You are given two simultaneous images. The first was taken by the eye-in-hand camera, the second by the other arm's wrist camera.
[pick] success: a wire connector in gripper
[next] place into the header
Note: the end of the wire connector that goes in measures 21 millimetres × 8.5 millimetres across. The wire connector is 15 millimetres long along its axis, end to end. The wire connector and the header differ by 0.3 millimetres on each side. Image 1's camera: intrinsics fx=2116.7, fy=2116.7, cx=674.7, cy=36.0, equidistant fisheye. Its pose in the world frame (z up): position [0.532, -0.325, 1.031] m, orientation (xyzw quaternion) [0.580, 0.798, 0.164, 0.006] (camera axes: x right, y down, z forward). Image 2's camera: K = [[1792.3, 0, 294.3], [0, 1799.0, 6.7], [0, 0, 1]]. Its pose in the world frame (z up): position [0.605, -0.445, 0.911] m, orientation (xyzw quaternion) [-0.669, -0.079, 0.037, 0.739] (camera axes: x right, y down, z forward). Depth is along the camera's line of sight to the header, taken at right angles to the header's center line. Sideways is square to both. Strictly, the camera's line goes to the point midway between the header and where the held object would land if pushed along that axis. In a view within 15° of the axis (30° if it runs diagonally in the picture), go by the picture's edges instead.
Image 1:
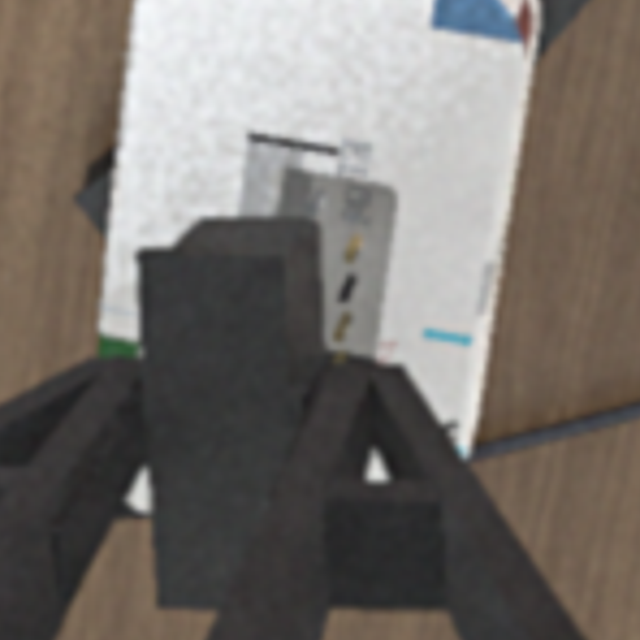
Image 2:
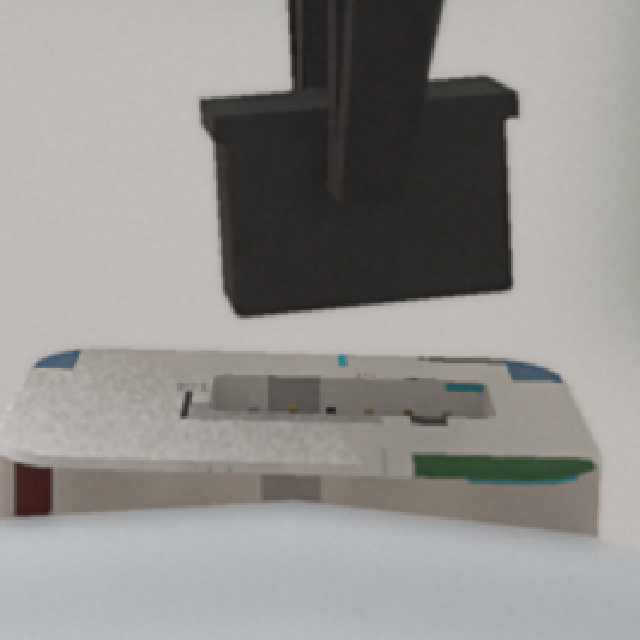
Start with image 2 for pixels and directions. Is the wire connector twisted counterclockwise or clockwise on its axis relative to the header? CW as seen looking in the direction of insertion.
Counterclockwise

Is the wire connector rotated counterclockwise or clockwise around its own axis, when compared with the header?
Counterclockwise

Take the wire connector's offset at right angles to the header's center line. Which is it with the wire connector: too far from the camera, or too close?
Too close to the camera, 2.0 mm.

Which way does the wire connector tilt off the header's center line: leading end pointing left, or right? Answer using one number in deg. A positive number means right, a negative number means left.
5

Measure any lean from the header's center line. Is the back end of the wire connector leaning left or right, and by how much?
Left, 5°

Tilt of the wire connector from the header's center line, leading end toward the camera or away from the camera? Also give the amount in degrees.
1° away
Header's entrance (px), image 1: (316, 321)
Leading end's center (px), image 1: (264, 370)
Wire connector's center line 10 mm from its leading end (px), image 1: (234, 414)
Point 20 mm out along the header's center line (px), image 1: (264, 428)
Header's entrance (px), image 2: (351, 395)
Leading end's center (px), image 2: (366, 291)
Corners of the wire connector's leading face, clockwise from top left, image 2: (220, 290), (486, 264), (516, 292), (234, 321)
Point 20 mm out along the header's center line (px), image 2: (358, 137)
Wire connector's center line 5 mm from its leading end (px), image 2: (362, 226)
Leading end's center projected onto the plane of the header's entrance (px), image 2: (362, 404)
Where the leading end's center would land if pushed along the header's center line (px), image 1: (287, 327)

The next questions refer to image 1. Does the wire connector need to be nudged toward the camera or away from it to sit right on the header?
Toward it
